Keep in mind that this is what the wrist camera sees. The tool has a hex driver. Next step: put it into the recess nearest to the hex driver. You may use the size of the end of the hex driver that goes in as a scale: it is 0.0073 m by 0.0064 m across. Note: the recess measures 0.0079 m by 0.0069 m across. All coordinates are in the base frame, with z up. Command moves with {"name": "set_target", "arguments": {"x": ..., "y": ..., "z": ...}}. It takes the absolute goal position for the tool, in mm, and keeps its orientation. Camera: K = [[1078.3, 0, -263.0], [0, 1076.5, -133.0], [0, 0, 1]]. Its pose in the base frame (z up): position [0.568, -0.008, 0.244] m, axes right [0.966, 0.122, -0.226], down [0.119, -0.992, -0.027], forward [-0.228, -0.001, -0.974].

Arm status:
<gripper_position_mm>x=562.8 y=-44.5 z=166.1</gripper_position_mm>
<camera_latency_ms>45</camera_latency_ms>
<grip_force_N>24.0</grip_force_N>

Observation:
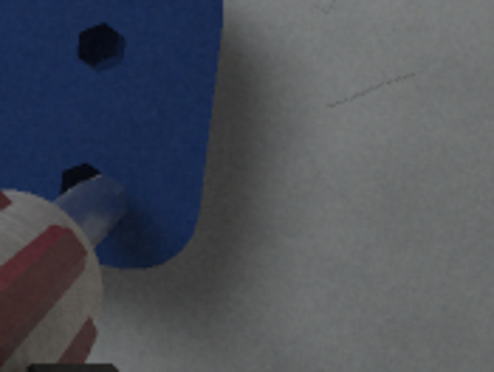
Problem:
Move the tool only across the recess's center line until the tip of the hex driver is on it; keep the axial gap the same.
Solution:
{"name": "set_target", "arguments": {"x": 560.3, "y": -44.8, "z": 166.1}}

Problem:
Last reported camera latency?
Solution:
45 ms

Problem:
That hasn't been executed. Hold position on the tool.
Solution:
{"name": "set_target", "arguments": {"x": 562.8, "y": -44.5, "z": 166.1}}
